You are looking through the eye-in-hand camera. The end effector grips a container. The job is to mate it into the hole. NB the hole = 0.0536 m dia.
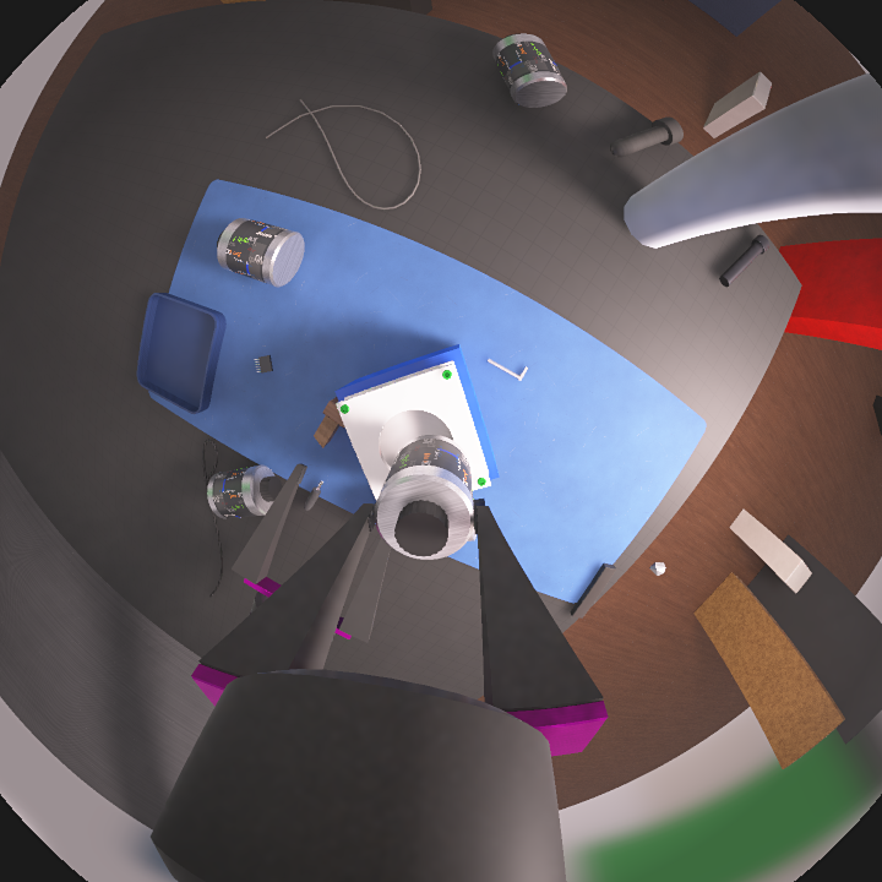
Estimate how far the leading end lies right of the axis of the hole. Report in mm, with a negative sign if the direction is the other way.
+15.0

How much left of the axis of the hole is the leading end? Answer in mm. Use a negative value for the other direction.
-15.0

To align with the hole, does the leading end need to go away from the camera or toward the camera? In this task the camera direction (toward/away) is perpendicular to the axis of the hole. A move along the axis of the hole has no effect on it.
Toward

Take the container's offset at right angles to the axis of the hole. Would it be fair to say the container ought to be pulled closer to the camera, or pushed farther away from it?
pulled

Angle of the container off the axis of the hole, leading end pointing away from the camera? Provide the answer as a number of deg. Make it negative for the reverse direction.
0

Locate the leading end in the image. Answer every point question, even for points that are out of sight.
[432, 470]

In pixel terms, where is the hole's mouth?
[415, 447]

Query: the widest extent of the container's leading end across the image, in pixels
70 px

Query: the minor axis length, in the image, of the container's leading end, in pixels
64 px

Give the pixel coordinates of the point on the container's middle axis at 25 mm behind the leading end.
[429, 486]

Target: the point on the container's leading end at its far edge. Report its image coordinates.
[424, 499]

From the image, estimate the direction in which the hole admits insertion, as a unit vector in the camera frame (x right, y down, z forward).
[0.05, -0.32, 0.95]

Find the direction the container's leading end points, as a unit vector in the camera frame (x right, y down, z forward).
[0.05, -0.32, 0.95]

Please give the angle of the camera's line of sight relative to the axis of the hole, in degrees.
21°

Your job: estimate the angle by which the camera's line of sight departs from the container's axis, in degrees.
24°

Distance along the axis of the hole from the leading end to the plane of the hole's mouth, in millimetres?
11.0 mm

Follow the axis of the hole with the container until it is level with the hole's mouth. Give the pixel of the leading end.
[433, 463]

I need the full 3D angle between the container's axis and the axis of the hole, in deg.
0°

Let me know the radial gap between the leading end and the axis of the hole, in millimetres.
17.4 mm
